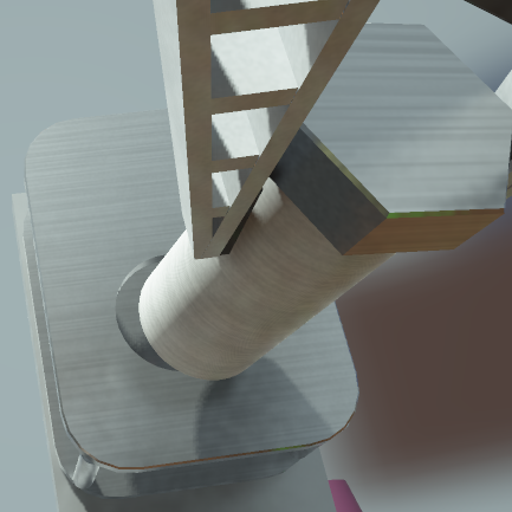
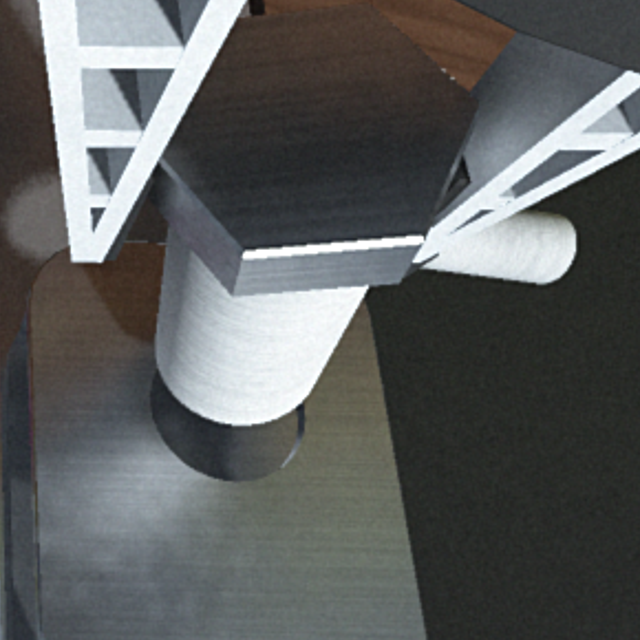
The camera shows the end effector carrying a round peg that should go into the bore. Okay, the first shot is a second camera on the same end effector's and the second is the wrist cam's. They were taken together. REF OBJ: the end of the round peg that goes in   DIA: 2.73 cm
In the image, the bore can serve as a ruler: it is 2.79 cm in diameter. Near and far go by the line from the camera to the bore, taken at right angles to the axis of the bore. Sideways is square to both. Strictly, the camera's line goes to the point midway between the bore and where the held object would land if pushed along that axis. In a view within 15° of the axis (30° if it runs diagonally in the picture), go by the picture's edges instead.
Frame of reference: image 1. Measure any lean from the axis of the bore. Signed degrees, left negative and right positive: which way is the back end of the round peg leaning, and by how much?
+9°

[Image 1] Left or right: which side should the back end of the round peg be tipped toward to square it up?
Left

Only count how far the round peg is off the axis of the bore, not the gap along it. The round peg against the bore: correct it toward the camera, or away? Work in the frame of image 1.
away

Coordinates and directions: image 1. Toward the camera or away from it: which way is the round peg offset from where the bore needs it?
Toward

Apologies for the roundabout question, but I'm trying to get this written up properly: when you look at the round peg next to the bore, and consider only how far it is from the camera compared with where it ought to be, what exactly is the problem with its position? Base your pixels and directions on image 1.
It's too close to the camera

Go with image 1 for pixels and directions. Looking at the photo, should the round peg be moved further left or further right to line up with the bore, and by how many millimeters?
Further left, 5 mm

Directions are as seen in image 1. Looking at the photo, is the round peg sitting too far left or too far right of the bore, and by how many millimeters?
Too far right, 5 mm

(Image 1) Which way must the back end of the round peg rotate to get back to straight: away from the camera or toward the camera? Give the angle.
Toward the camera, 8°

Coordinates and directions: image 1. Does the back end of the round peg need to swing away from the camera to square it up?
No
